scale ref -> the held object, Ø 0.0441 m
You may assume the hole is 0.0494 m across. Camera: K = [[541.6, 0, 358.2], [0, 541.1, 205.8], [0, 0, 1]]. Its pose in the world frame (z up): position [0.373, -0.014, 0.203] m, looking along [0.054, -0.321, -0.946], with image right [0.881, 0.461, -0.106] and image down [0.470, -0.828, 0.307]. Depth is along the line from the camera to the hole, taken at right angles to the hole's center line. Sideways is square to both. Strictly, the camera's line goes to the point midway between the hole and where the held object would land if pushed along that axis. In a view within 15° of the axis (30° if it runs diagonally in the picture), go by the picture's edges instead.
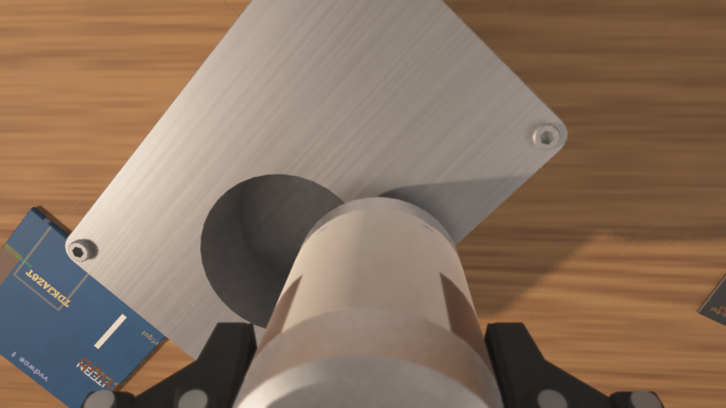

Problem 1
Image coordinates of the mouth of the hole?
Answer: (283, 257)
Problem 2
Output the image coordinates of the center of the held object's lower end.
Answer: (378, 272)
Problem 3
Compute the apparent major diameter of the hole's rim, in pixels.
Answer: 172 px
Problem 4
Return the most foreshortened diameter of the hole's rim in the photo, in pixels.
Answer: 153 px
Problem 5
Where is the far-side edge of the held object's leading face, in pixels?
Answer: (353, 331)
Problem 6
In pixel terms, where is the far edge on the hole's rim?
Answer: (259, 326)
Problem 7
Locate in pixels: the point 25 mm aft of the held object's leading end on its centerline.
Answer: (375, 318)
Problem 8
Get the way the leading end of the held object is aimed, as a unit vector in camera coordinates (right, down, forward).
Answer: [0.06, -0.30, 0.95]
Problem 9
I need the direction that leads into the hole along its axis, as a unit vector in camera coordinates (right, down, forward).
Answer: [0.11, -0.31, 0.95]
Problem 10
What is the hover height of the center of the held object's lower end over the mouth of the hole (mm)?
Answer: 5.8 mm
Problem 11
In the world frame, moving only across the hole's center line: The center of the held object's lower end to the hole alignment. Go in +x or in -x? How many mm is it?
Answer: -x, 24.9 mm
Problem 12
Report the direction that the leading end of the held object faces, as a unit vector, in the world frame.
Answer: [-0.04, -0.02, -1.00]
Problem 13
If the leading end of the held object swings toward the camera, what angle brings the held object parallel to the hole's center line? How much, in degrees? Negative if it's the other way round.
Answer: 1
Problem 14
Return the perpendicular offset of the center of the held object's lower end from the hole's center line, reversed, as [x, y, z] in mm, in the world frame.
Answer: [-24.9, -12.3, 0.0]
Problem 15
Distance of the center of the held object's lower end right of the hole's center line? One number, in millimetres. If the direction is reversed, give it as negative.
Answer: 26.3
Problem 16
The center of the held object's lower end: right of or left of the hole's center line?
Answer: Right
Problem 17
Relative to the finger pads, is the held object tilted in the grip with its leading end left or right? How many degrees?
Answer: Right, 3°
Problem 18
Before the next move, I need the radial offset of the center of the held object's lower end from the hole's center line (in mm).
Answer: 27.8 mm
